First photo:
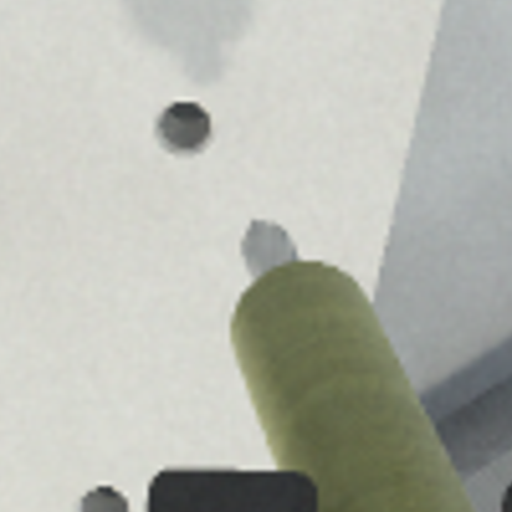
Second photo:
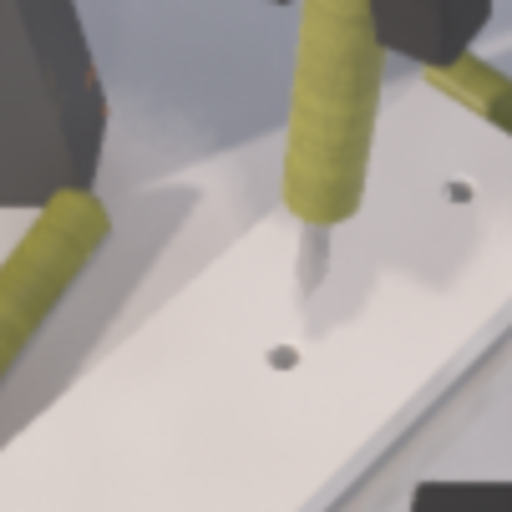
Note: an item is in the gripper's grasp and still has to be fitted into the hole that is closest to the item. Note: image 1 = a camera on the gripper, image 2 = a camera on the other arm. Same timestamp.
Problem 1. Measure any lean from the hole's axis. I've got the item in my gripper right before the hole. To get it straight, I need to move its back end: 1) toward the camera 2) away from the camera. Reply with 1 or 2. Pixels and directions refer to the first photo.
2
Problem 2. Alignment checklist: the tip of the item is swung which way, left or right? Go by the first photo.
left
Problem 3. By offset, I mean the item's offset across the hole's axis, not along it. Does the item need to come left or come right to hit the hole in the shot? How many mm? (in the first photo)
Left, 6 mm
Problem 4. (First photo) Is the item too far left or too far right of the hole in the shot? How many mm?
Right, 6 mm
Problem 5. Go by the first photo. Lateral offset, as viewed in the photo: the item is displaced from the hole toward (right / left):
Right
